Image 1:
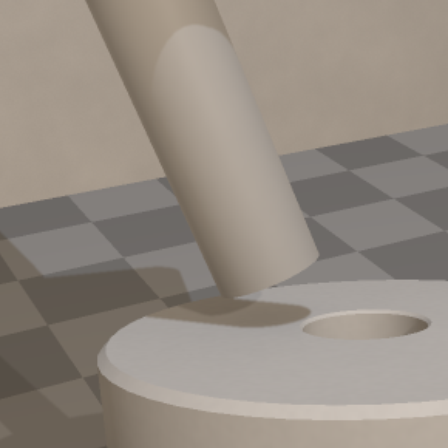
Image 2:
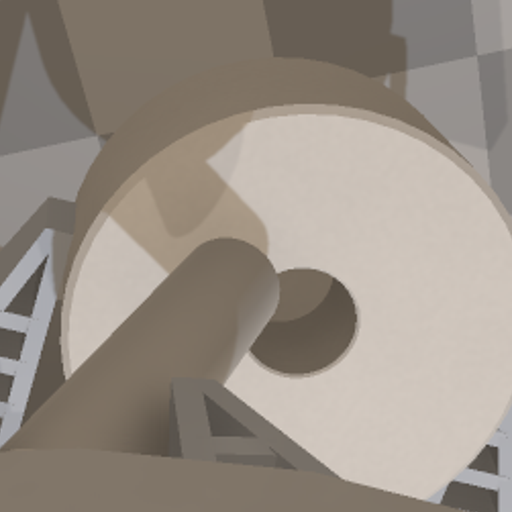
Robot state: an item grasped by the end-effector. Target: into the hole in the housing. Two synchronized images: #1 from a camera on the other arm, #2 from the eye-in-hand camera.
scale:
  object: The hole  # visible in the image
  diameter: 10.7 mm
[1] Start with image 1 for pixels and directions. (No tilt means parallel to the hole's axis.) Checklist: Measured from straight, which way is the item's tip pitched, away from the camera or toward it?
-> The tip is pitched 3° away from the camera.
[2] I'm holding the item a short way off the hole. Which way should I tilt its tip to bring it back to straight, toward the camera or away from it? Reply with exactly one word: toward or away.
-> toward
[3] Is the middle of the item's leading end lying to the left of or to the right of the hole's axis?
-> Left
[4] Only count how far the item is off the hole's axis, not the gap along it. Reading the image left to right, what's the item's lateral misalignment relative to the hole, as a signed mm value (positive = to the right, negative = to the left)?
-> -8.0 mm
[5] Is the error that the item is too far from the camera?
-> Yes
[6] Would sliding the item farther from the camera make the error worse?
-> Yes
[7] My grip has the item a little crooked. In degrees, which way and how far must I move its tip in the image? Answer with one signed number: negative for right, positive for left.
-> 20°
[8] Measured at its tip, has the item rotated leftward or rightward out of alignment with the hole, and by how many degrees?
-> Rightward, 20°
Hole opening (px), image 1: (365, 323)
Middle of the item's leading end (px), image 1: (269, 274)
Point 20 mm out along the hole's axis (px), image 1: (357, 75)
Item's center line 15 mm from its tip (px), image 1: (196, 106)
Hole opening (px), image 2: (299, 323)
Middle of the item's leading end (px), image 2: (229, 287)
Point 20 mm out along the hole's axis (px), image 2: (333, 414)
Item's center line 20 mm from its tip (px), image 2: (162, 367)
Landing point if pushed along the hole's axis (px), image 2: (225, 272)
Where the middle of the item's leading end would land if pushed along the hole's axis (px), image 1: (272, 318)
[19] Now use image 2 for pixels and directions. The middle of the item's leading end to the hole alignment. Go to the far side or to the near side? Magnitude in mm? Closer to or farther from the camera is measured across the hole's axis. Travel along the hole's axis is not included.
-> 7.1 mm to the far side
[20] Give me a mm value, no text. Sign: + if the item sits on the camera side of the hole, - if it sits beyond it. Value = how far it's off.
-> 7.1
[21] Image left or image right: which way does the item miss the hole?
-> Image left
